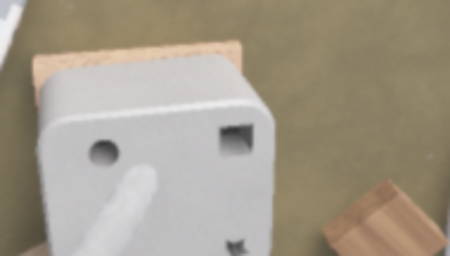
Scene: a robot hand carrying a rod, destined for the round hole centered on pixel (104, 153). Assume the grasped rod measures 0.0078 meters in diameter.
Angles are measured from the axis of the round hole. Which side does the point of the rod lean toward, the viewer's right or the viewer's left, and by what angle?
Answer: The viewer's right, 20°

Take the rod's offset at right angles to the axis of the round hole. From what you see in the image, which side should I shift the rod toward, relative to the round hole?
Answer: The left

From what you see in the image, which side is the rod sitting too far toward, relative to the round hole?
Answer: The right

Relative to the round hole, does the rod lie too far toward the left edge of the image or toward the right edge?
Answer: It lies too far toward the right edge.

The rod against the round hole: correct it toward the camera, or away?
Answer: away
